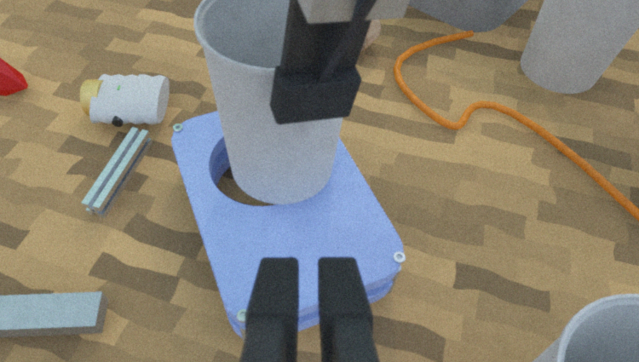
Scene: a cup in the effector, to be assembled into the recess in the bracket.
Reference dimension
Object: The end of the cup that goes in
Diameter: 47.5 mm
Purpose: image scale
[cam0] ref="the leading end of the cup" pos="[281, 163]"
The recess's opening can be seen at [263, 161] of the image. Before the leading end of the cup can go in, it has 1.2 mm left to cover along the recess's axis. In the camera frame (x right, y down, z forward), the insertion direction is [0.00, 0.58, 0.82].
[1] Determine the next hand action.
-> Tilt the cup's upper end 3 degrees toward the viewer, pivoting on its tip. Shift the cup 8.9 mm to the left and 3.1 mm away from the viewer. Then guide it straight in.

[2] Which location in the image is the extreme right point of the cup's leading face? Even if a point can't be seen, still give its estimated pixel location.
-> [331, 161]

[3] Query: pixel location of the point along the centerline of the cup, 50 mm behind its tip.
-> [281, 78]

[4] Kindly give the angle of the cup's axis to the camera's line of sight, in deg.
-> 41 degrees

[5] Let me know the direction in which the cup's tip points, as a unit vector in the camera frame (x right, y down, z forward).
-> [-0.01, 0.61, 0.79]

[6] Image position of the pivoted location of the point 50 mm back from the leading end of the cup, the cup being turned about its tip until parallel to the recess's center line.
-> [279, 82]

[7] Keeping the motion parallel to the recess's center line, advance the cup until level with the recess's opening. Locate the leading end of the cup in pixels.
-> [282, 165]

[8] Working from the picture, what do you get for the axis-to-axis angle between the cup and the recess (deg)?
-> 3 degrees
